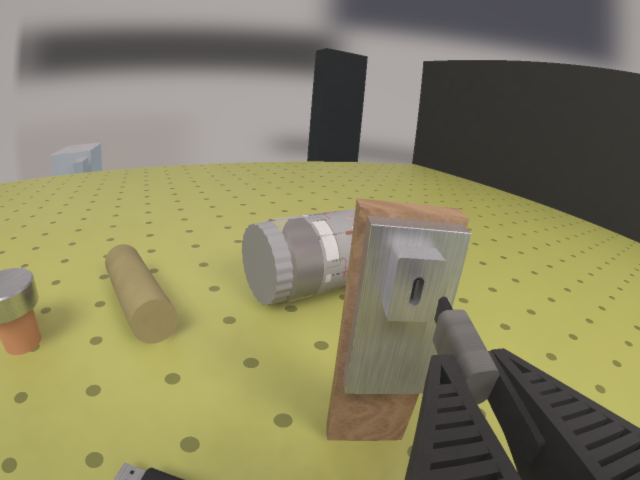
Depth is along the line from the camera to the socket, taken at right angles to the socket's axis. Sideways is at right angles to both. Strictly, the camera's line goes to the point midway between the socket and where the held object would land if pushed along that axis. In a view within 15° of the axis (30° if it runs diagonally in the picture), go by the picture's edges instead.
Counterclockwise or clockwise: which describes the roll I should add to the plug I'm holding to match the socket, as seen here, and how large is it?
Clockwise, 5°.
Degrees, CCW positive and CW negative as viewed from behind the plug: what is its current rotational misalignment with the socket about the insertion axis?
5°
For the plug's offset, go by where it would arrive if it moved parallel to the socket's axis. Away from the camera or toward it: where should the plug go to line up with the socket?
Toward it
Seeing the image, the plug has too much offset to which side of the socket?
The right
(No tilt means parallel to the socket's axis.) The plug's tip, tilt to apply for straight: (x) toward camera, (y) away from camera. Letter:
y
